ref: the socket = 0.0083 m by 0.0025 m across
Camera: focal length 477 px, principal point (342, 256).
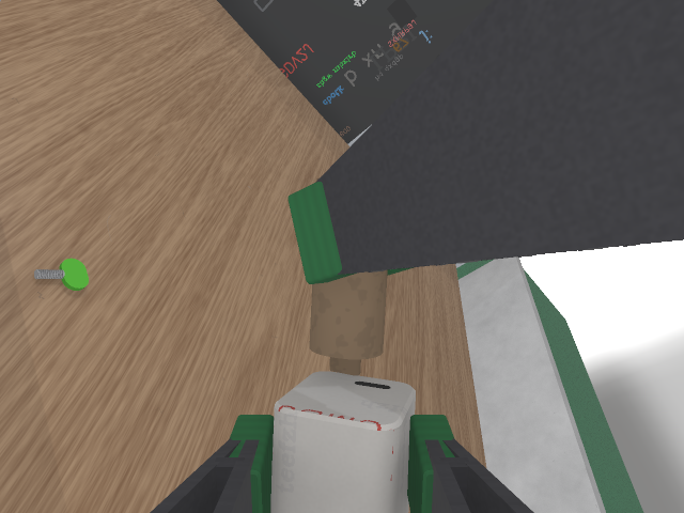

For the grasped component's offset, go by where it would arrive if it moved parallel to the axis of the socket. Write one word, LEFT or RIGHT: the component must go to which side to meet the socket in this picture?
RIGHT
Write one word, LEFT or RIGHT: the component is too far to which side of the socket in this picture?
LEFT
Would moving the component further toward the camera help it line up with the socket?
Yes
